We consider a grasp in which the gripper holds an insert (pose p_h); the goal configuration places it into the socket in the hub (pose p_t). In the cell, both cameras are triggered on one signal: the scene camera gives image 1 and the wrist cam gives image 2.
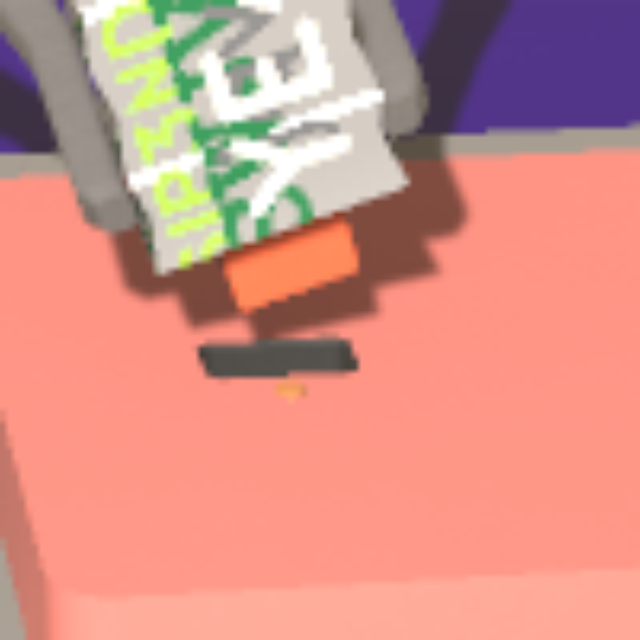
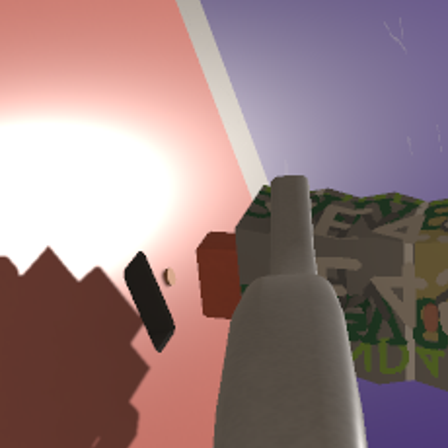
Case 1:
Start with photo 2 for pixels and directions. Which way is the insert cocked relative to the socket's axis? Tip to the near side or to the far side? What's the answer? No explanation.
Near side
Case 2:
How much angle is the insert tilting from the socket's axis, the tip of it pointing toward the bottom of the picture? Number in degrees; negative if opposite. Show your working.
Tip at [205, 274]
20 mm back along its center line: [385, 288]
If it were straight, that would be at [376, 236]
The difference has a component of 52.6 px toward the bottom of the picture
At about 9.59 px/mm, that's 52.6 / 9.59 = 5.5 mm
Its rear end leans asin(5.5 / 20) = 16° that way, so its tip points toward the top of the picture
So: -16
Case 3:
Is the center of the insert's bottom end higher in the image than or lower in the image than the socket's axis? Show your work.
Tip at [205, 274], socket at [150, 301]
Gap along the axis ≈ 6.4 mm
Pushed straight in, it lands at [154, 285]
Its miss has a component of 15.0 px toward the top of the picture
Scale that way ≈ 9.05 px/mm
Offset = 15.0 / 9.05 = 1.7 mm
So: Higher
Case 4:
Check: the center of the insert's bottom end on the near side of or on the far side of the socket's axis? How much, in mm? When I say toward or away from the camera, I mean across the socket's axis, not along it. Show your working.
Photo 2: tip at [205, 274], socket at [150, 301]
Photo 1: tip at [295, 280], socket at [277, 357]
Let g be the gap along the axis, d the offset away from photo 2's camera, and s the offset downward in photo 2
s ≈ -1.7 mm
In photo 2 it looks 6.5 mm out along the axis: 0.88 g + 0.47 d = 6.5
In photo 1 it looks 5.1 mm out along the axis: 0.92 g - 0.37 d + 0.09 s = 5.1
Solving: g = 6.4 mm, d = 1.8 mm
So: 1.8 mm to the far side
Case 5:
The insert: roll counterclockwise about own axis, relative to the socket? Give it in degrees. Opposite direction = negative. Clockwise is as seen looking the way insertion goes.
2
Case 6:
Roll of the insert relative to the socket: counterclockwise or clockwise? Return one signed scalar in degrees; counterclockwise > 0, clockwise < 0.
2
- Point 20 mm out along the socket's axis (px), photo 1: [277, 69]
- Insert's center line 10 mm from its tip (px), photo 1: [251, 142]
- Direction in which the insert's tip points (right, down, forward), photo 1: [0.27, 0.77, 0.58]
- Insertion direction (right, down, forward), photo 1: [-0.02, 0.82, 0.57]
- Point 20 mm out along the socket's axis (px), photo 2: [317, 265]
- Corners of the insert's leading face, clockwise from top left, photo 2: [208, 232], [214, 297], [203, 315], [195, 249]
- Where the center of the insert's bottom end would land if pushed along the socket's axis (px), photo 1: [295, 370]
